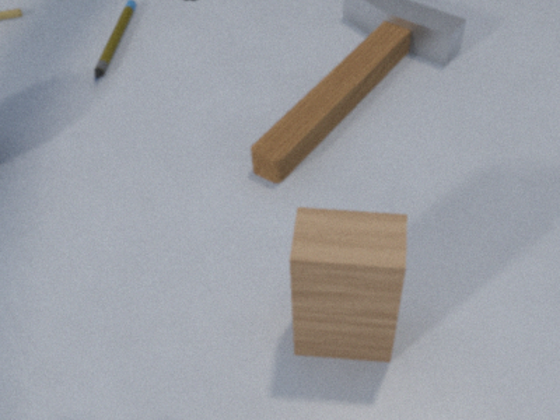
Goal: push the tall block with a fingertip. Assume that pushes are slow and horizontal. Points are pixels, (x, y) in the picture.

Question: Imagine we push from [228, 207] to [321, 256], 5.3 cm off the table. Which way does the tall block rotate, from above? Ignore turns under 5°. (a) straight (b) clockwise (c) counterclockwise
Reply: a
